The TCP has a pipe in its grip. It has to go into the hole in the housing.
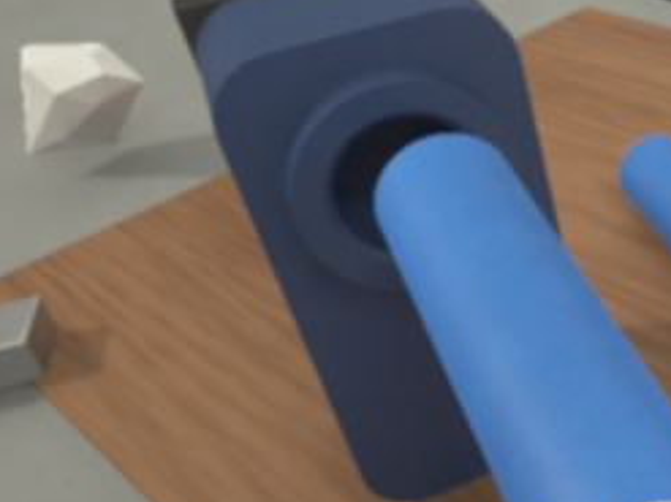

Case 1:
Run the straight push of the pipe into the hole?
No. Tilt the pipe's tail end 4° towards the camera, pivoting on its tip. Move the pipe 4 mm left and 4 mm away from the camera. Then guide it straight in.
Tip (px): [446, 197]
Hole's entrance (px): [412, 191]
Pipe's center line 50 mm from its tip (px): [566, 411]
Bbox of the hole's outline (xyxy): [334, 121, 485, 257]
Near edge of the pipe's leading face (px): [414, 142]
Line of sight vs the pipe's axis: 32°
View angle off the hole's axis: 27°
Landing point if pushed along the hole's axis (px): [422, 158]
